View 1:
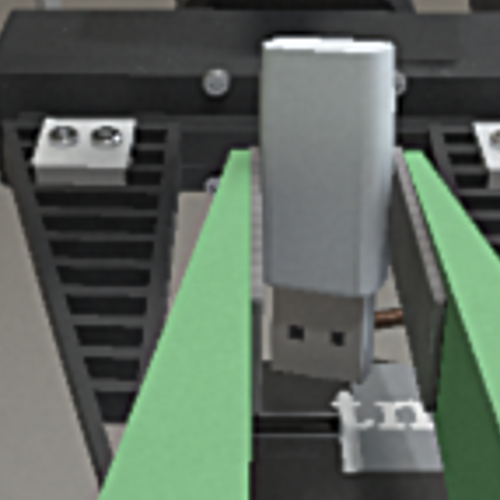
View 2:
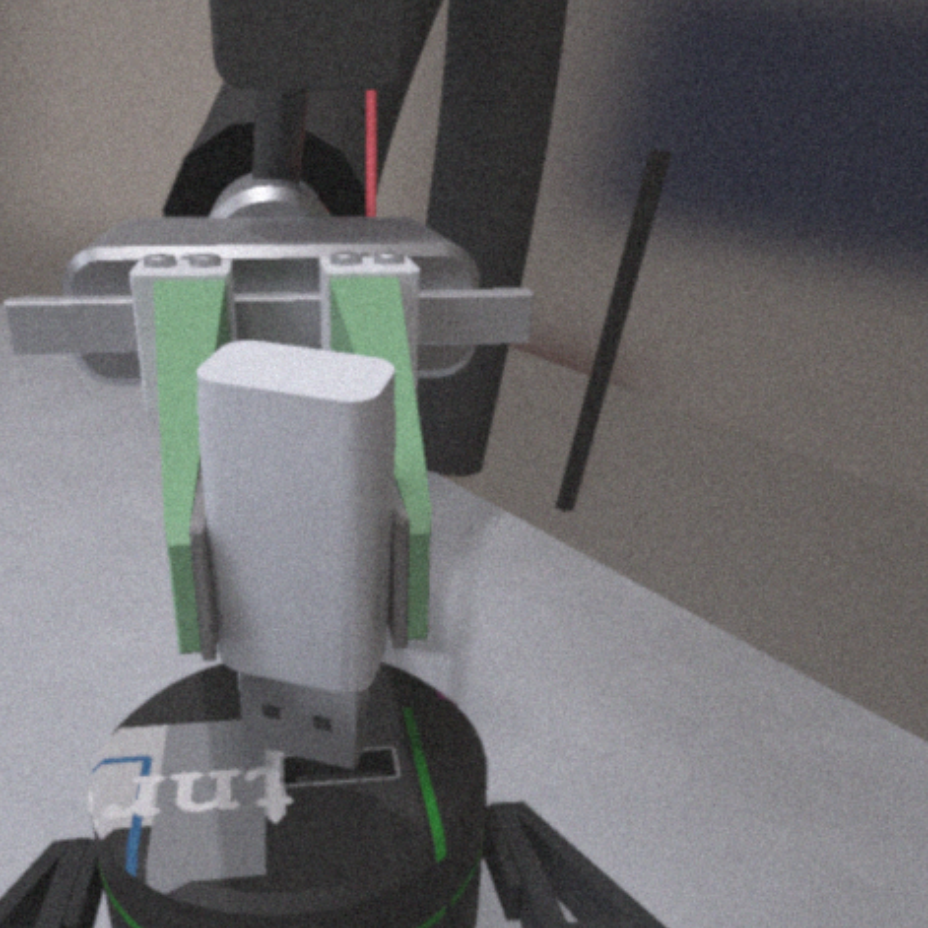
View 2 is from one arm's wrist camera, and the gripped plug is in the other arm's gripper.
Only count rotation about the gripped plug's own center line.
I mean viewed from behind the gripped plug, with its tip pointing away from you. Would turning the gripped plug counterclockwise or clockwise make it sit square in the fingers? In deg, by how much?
Counterclockwise, 22°
